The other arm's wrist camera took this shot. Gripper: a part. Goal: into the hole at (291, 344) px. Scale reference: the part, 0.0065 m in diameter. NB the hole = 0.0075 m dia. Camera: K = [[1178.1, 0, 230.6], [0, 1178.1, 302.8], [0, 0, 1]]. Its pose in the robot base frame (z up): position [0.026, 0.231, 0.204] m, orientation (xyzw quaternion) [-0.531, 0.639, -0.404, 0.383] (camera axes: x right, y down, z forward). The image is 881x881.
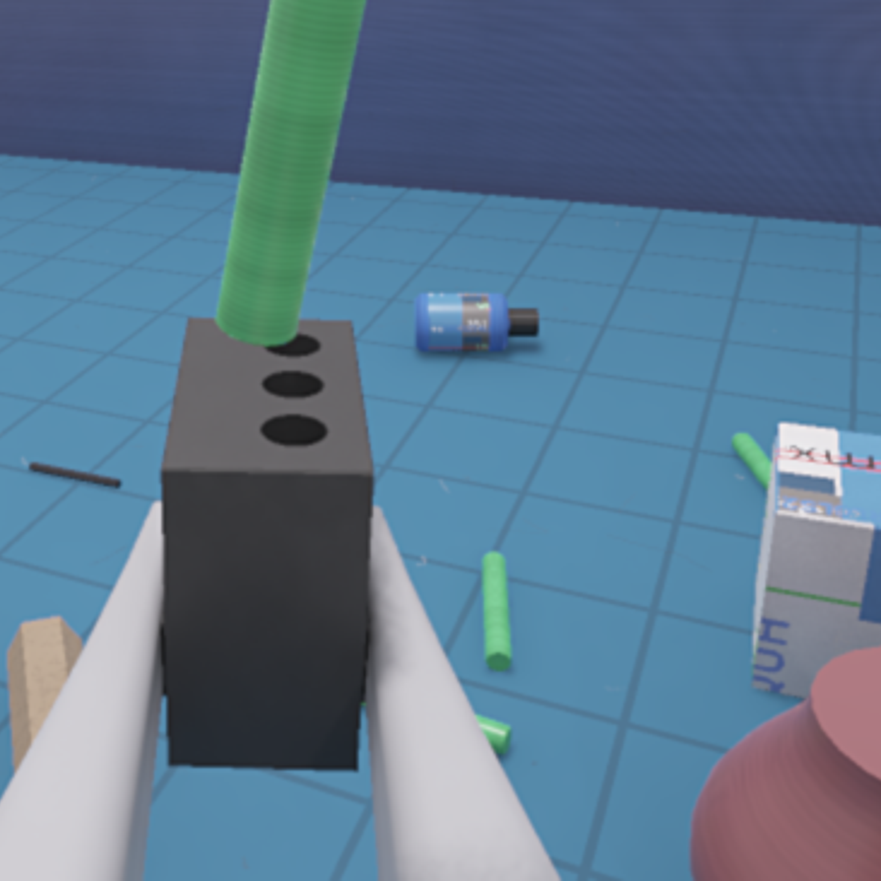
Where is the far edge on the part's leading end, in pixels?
[256, 310]

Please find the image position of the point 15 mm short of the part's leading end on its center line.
[289, 150]

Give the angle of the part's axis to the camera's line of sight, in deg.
63.5 degrees

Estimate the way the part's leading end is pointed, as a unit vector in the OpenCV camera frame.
[-0.16, 0.89, 0.43]

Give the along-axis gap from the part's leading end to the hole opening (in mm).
25 mm

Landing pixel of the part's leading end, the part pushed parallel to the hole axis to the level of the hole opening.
[252, 591]

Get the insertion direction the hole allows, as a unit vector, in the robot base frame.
[0.01, 0.06, -1.00]

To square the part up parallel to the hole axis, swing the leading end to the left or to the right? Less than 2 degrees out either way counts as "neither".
Right

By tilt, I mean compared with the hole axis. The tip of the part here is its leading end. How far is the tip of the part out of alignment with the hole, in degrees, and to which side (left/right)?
9.2 degrees, left

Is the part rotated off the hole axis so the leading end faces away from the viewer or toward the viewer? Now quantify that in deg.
Away, 2.8 degrees

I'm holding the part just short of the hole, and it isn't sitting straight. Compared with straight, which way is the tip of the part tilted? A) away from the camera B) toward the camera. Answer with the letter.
A

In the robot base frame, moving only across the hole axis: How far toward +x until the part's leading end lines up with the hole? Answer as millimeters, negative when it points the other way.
51

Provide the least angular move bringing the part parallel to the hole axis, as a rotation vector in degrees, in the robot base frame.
[-9, 4, 0]

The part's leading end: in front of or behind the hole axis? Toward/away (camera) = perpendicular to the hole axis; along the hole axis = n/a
In front

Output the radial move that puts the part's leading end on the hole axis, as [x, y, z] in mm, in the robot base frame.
[50.7, -13.3, -0.2]
